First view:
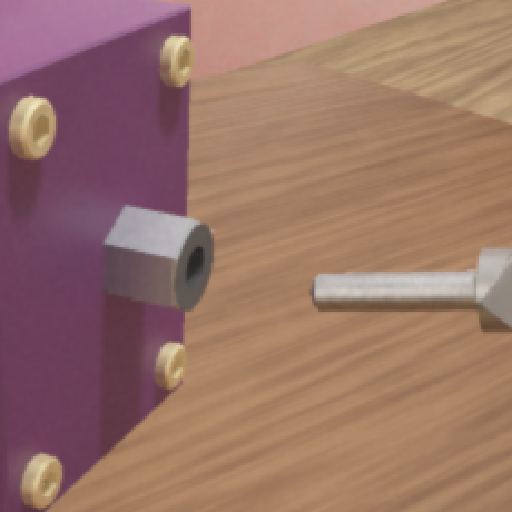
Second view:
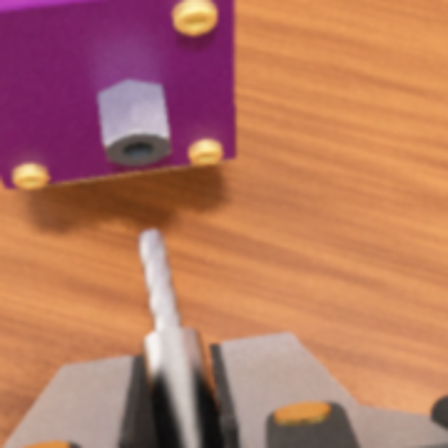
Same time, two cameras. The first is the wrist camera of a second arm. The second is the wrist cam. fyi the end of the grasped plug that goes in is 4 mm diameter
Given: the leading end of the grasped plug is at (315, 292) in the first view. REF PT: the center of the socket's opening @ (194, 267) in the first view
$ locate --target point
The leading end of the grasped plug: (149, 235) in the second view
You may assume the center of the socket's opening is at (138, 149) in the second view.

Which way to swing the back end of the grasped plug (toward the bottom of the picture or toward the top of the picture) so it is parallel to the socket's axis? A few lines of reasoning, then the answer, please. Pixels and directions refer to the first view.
Tip at (315, 292)
10 mm back along its center line: (407, 291)
If it were straight, that would be at (406, 312)
The difference has a component of 20.3 px toward the top of the picture
At about 9.83 px/mm, that's 20.3 / 9.83 = 2.1 mm
Its back end leans asin(2.1 / 10) = 12° that way, so its tip points toward the bottom of the picture
Final answer: down
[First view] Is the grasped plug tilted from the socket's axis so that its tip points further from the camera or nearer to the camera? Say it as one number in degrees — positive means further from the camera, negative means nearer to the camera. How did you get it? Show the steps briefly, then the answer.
If it were straight, the grasped plug would be seen about 73° from end-on
It's seen about 71° from end-on
Its back end leans 73 - 71 = 2° nearer to the camera, so its tip points further from the camera
Final answer: 2
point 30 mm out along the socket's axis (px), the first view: (462, 324)
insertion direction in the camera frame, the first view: [-0.88, -0.18, 0.44]
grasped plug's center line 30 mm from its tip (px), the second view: (187, 422)
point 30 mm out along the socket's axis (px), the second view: (164, 340)
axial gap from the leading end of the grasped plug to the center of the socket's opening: 14.0 mm
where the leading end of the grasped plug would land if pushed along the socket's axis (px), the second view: (138, 149)
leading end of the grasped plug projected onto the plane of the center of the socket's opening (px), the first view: (194, 267)
